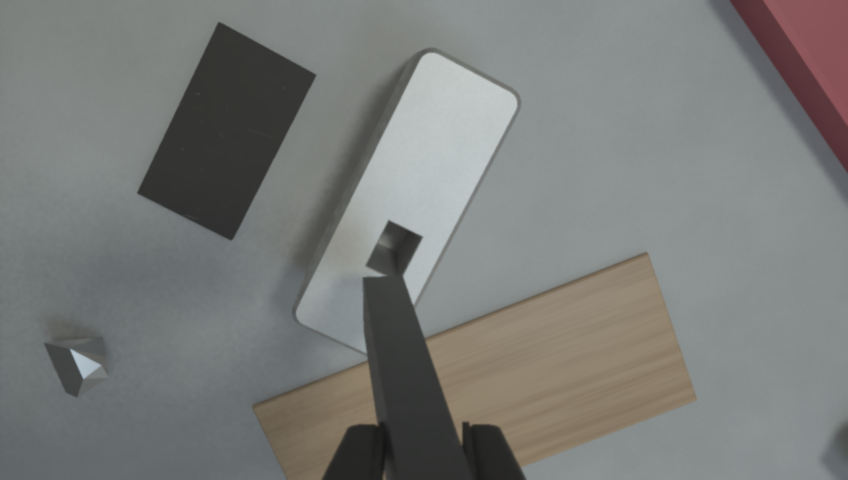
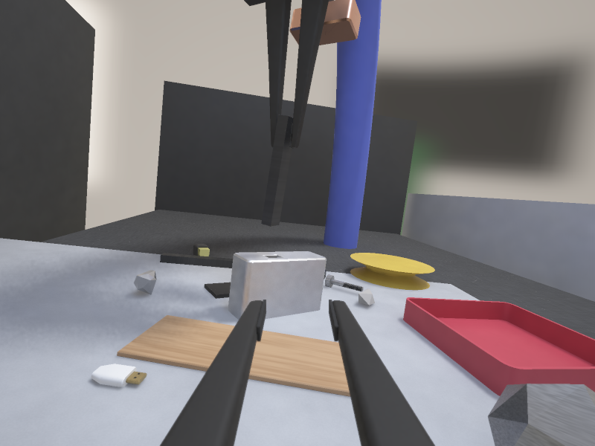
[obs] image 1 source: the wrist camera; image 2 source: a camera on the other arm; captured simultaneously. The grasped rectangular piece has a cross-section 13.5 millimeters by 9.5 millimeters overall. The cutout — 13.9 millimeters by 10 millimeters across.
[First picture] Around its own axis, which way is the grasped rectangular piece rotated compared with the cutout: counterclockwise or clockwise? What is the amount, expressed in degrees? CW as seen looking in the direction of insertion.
counterclockwise, 27°
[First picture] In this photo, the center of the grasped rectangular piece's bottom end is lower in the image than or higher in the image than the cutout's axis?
lower
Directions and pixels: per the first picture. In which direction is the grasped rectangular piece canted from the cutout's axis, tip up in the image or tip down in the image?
up
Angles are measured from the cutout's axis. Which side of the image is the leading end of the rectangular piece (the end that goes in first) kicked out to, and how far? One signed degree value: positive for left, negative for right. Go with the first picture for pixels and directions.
5°
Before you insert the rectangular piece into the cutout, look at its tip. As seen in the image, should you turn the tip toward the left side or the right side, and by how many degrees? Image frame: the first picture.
The right side, 5 degrees
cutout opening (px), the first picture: [394, 251]
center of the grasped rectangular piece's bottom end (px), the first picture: [382, 302]
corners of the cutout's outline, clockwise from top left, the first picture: [388, 221], [422, 237], [399, 281], [366, 266]
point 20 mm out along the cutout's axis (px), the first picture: [394, 270]
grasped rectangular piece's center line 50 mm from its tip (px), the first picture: [405, 398]
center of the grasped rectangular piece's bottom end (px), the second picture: [270, 224]
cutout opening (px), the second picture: [273, 256]
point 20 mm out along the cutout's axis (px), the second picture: [275, 233]
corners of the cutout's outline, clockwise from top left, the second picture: [263, 255], [276, 254], [283, 257], [269, 257]
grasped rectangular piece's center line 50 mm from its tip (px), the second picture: [279, 165]
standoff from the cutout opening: 27.5 mm
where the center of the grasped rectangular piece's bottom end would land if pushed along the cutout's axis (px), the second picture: [266, 256]
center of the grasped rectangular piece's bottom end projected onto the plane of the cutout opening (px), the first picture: [383, 272]
